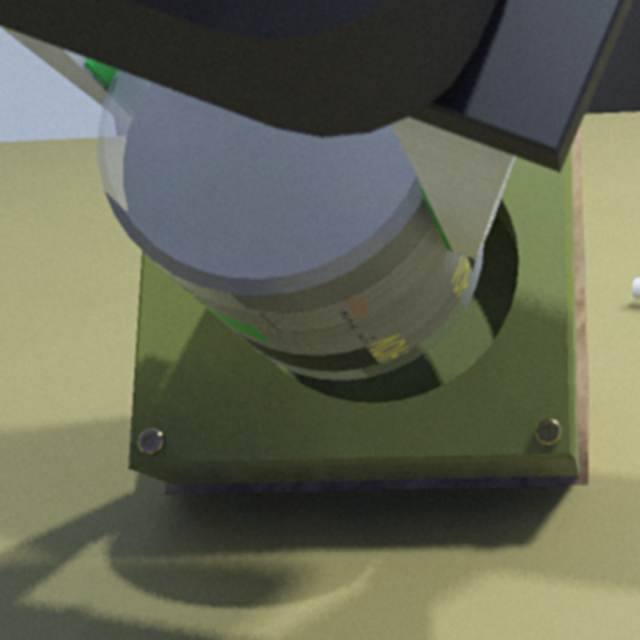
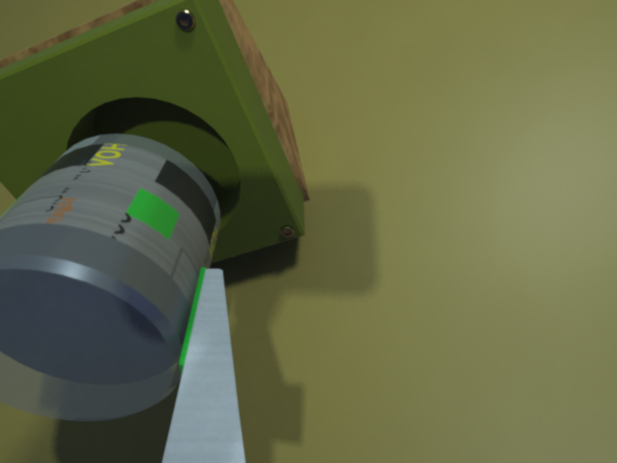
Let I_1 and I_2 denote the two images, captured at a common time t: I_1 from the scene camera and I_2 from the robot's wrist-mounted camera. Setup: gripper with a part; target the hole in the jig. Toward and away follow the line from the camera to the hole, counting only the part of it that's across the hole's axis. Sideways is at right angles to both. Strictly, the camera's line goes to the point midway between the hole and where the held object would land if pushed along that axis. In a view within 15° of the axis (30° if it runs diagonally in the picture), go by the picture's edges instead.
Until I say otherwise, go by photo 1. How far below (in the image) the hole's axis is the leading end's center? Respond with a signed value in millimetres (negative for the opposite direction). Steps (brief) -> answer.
Leading end at (350, 251), hole at (378, 264)
Gap along the axis ≈ 14.6 mm
Pushed straight in, it lands at (364, 271)
Its miss has a component of 6.6 px down in the image
Scale that way ≈ 4.4 px/mm
Offset = 6.6 / 4.4 = 1.5 mm
Final answer: +1.5
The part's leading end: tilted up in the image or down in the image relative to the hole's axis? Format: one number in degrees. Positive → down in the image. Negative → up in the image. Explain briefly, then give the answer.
Leading end at (350, 251)
50 mm back along its center line: (286, 153)
If it were straight, that would be at (287, 159)
The difference has a component of 6.6 px up in the image
At about 5.65 px/mm, that's 6.6 / 5.65 = 1.2 mm
Its rear end leans asin(1.2 / 50) = 1° that way, so its leading end points down in the image
Final answer: +1
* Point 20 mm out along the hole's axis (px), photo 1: (360, 235)
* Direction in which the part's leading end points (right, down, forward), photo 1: [0.05, 0.25, 0.97]
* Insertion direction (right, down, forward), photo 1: [0.04, 0.22, 0.97]
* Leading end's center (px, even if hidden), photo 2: (138, 208)
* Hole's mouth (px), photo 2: (155, 180)
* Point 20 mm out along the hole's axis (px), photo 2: (140, 211)
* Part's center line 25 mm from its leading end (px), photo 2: (113, 254)
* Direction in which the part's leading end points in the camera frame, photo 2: [-0.02, -0.58, 0.81]
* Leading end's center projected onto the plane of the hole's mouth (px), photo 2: (150, 186)
